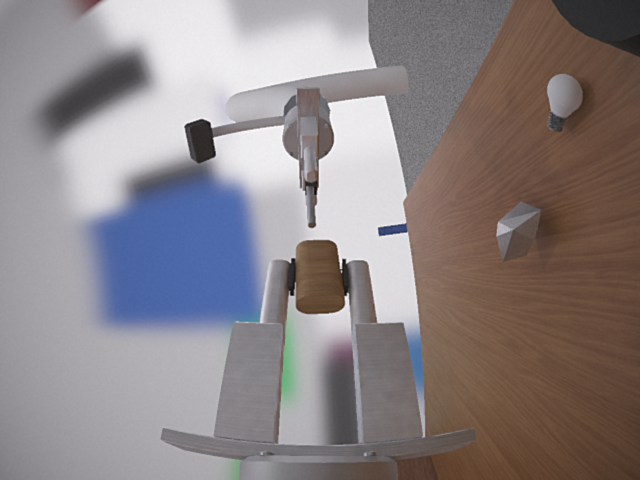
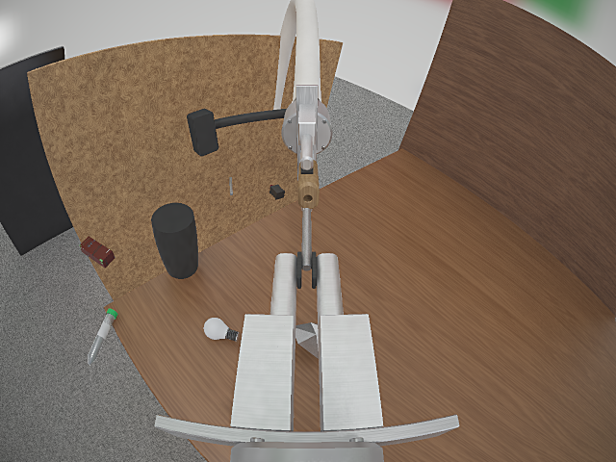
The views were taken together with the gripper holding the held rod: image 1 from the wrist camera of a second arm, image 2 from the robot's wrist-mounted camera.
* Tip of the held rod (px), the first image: x=311, y=225
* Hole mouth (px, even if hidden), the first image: x=318, y=246
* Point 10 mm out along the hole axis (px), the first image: x=317, y=236
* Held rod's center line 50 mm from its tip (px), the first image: x=309, y=187
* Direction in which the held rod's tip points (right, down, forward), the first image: [0.05, 0.66, -0.75]
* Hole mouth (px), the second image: x=307, y=198
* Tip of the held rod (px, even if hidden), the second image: x=306, y=210
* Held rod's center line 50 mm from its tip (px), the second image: x=306, y=260
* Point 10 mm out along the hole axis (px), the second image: x=307, y=205
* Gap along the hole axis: 20.5 mm
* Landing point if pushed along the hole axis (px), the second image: x=306, y=195
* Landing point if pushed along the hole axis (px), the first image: x=313, y=245

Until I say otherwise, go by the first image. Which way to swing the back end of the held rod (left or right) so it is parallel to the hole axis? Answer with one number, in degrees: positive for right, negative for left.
0

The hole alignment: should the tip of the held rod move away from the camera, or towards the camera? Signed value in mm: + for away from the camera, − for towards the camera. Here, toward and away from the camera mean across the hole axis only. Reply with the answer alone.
1.0

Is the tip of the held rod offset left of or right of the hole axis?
Left
